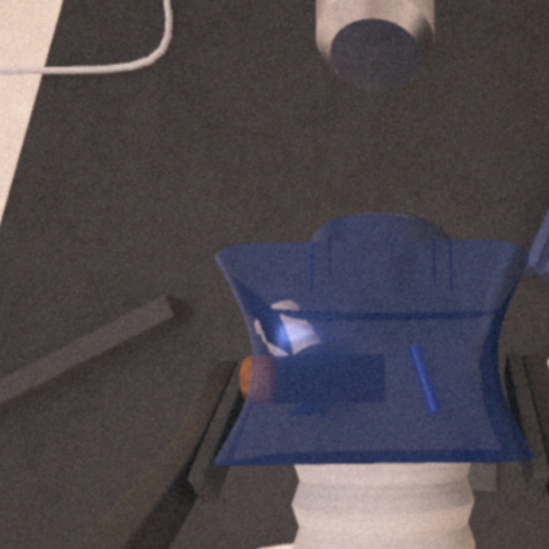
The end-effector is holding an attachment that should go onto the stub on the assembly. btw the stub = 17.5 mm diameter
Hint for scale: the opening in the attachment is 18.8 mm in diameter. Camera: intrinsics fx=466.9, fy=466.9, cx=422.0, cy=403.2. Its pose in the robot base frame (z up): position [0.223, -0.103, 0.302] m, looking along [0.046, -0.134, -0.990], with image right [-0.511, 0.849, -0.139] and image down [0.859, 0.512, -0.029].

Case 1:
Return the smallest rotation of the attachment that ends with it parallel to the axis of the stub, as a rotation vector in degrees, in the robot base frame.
[0, 0, 0]

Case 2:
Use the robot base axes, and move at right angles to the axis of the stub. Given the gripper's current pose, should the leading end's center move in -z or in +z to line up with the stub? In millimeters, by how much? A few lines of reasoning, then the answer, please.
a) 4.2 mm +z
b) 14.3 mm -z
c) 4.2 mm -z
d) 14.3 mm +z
Move right ≈ -0.8 mm, along [-0.51, 0.83, -0.22]
Move away from the camera ≈ -14.6 mm, along [0.14, -0.18, -0.97]
z: -0.8 × -0.22 + -14.6 × -0.97 = 14.3 mm
Answer: d

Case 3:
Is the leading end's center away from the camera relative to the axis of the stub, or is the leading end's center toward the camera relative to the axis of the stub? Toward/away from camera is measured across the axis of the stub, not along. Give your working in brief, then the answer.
Leading end at (382, 244), stub at (376, 58)
Gap along the axis ≈ 22.5 mm
Pushed straight on, it lands at (381, 122)
Its miss has a component of 63.7 px away from the camera
Scale that way ≈ 4.37 px/mm
Offset = 63.7 / 4.37 = 14.6 mm
Answer: Away

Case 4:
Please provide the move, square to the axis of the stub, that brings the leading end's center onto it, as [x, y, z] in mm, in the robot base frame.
[-1.7, 1.9, 14.4]

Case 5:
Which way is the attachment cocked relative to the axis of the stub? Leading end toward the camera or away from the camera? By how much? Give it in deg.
0 deg
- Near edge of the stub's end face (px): (375, 18)
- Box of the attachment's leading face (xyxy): [311, 212, 451, 268]
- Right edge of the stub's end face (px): (420, 60)
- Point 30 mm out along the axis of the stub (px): (377, 254)
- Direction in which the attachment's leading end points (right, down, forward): [-0.01, -1.00, 0.06]
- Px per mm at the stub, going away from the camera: 5.3
